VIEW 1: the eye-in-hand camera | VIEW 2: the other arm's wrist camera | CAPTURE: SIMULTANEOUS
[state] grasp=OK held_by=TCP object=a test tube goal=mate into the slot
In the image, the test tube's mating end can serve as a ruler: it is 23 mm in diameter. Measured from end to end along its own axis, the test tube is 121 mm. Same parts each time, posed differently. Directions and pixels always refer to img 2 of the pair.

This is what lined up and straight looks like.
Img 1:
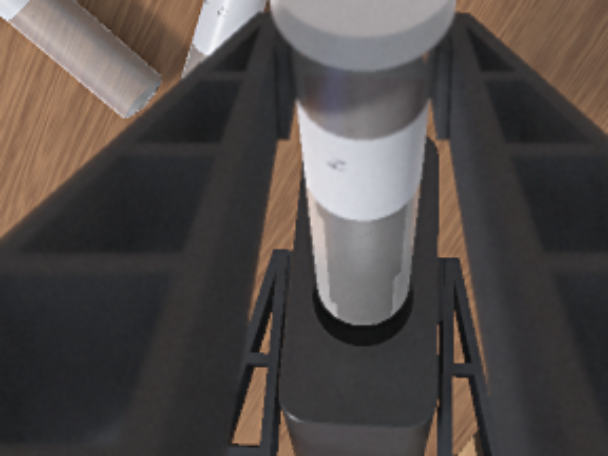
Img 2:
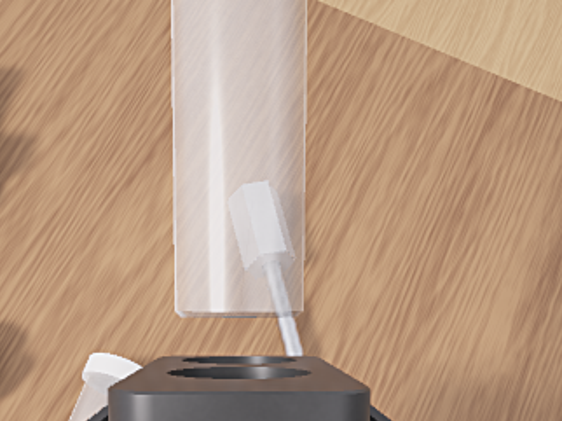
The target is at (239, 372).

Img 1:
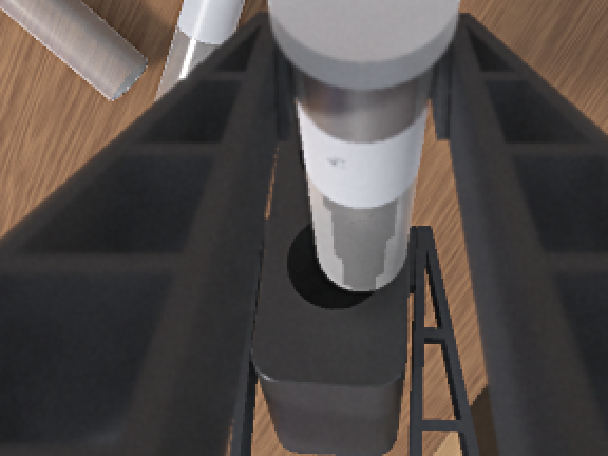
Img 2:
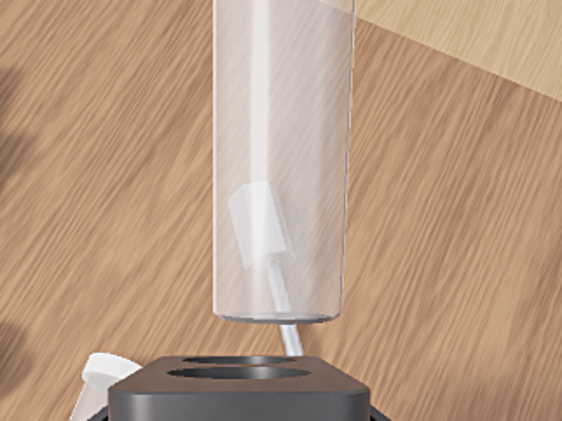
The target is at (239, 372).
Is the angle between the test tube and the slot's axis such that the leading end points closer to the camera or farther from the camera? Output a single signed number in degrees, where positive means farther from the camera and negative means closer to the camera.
6
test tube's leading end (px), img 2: (277, 317)
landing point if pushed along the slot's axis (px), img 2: (276, 372)

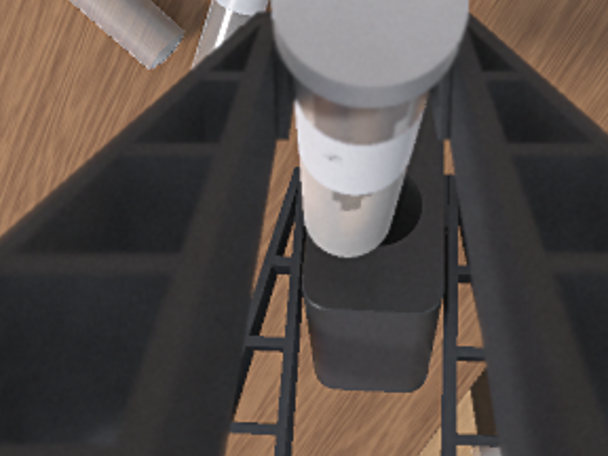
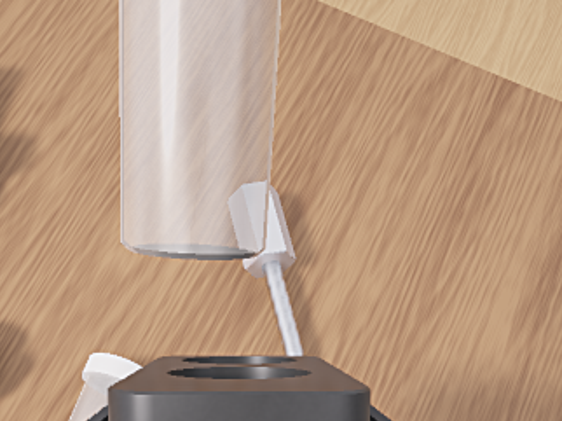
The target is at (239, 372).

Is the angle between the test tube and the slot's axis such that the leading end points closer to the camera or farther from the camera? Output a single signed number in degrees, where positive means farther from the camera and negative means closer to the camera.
11
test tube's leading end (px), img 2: (193, 251)
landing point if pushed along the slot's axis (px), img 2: (194, 379)

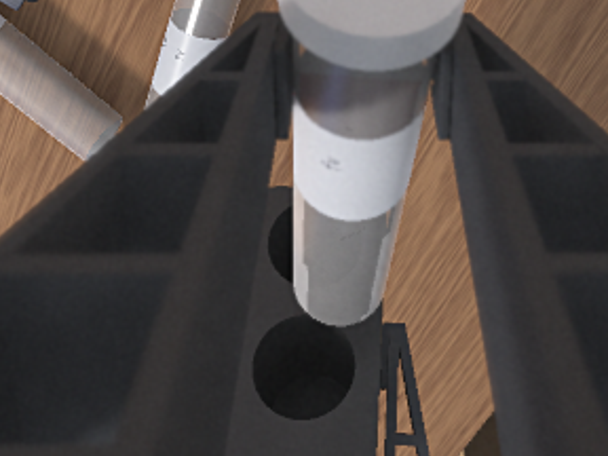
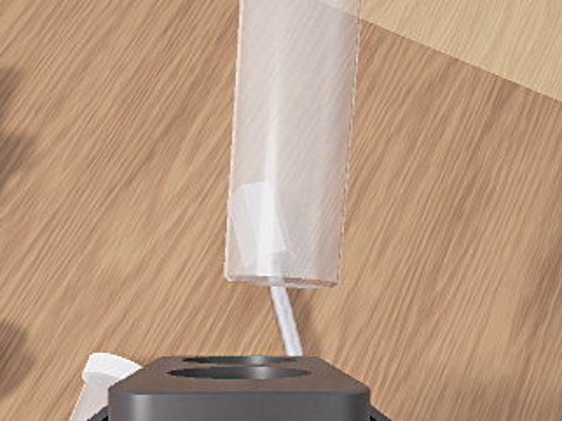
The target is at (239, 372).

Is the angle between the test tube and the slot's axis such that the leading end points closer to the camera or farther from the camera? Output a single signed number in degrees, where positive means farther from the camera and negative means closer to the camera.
0
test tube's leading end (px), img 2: (280, 284)
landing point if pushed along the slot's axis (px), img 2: (280, 365)

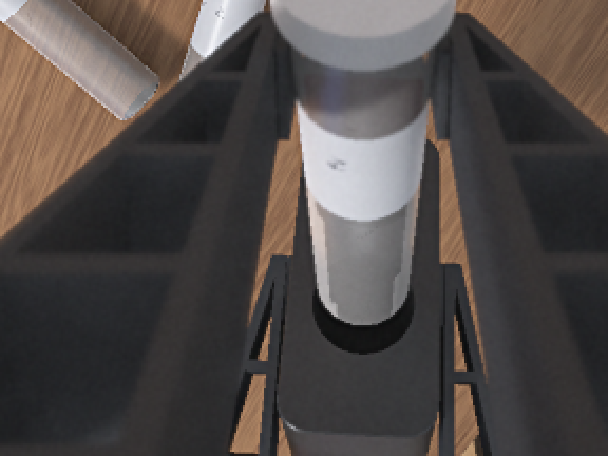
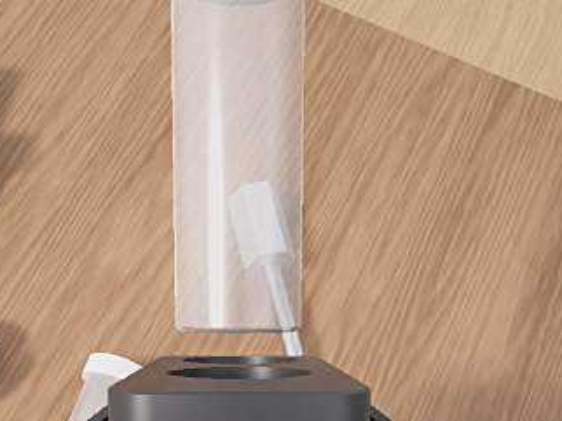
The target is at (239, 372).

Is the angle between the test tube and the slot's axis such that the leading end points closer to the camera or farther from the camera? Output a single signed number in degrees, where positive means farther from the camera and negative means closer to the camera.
0
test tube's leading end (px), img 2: (238, 331)
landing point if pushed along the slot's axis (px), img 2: (238, 371)

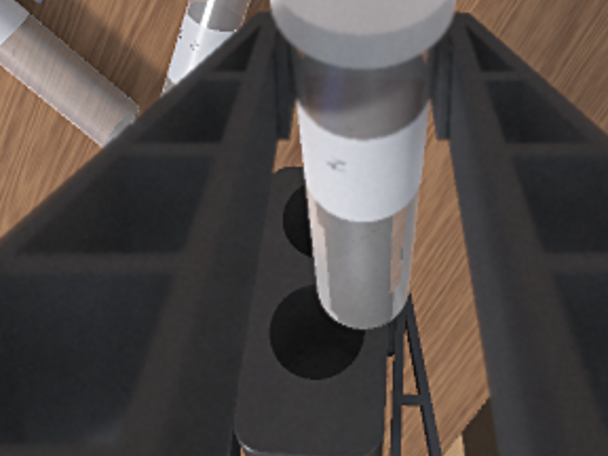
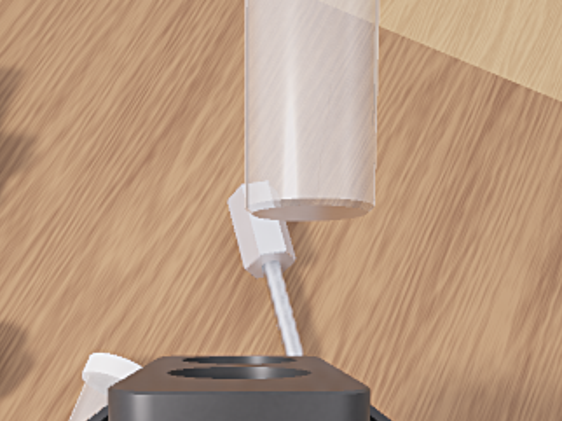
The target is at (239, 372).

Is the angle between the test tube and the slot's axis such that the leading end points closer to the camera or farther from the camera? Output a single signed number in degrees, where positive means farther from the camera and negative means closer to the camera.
0
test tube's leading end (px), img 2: (309, 214)
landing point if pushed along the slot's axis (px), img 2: (307, 371)
